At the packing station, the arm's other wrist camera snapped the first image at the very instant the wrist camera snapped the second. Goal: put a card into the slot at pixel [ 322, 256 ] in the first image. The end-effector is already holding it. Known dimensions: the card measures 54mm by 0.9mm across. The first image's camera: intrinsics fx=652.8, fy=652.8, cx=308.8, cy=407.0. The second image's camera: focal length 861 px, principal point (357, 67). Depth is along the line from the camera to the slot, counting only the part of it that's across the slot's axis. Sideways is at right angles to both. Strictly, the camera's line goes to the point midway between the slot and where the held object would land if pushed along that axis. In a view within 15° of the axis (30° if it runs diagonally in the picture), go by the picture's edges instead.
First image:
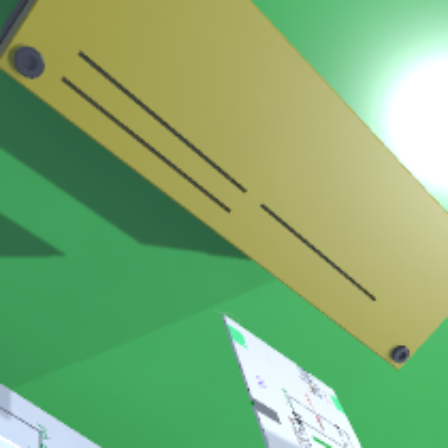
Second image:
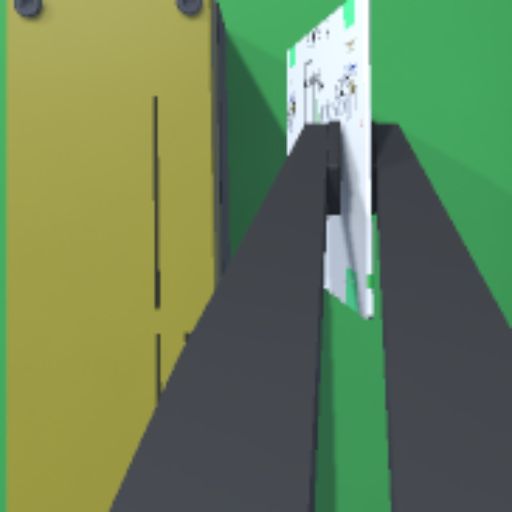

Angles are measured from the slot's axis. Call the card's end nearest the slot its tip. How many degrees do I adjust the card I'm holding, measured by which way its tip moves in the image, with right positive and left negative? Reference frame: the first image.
-6.2°
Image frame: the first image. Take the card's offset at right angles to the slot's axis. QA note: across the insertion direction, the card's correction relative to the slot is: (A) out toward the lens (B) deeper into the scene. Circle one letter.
A
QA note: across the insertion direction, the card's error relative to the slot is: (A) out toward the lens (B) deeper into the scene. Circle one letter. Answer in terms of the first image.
B
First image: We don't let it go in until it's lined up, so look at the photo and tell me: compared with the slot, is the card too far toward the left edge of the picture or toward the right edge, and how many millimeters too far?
Toward the left edge, 31 mm
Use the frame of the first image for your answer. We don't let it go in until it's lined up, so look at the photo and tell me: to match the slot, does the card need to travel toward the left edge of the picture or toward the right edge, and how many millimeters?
Toward the right edge, 31 mm
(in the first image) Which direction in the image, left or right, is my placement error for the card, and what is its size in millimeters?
Left, 31 mm
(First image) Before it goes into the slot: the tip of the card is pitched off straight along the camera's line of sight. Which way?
Toward the lens
